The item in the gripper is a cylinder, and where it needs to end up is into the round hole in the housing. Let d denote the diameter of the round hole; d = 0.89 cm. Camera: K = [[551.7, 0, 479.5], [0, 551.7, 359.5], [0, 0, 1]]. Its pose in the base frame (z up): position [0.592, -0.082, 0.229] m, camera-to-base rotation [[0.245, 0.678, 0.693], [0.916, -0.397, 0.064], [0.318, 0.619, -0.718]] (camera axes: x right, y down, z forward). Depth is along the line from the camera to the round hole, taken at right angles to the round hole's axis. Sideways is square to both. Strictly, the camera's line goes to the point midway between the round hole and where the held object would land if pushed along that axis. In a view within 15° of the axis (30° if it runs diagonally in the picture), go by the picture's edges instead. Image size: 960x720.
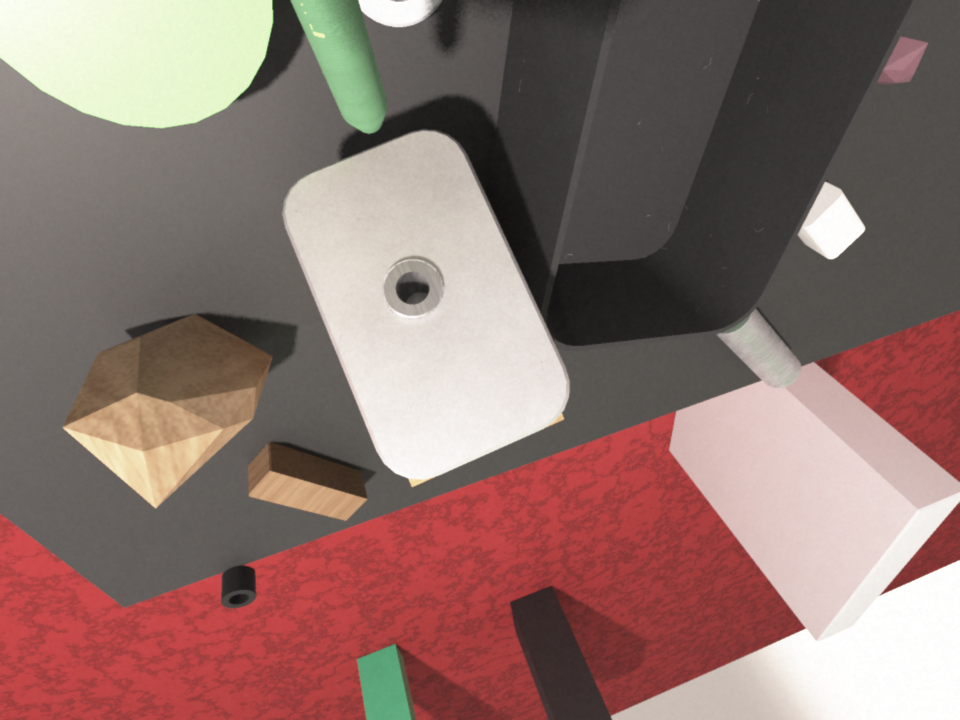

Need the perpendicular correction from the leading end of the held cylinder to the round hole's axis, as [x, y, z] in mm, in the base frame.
[11.7, -4.7, 14.4]
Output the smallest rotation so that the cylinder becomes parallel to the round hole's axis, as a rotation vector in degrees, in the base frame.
[-1, -2, -1]
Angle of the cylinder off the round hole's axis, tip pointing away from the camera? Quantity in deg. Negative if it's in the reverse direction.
2
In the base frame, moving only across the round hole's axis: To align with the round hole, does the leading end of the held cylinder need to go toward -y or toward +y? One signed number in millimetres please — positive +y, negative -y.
-5
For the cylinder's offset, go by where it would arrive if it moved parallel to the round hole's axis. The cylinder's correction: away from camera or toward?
Toward the camera.
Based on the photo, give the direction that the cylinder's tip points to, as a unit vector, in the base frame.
[0.76, 0.02, -0.65]
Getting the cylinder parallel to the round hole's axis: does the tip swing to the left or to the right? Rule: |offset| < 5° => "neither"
neither
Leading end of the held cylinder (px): (369, 120)
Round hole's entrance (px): (412, 288)
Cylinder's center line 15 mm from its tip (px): (350, 69)
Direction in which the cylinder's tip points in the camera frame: [-0.01, 0.10, 0.99]
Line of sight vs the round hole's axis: 17°
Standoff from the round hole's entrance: 46 mm
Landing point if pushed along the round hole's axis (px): (402, 219)
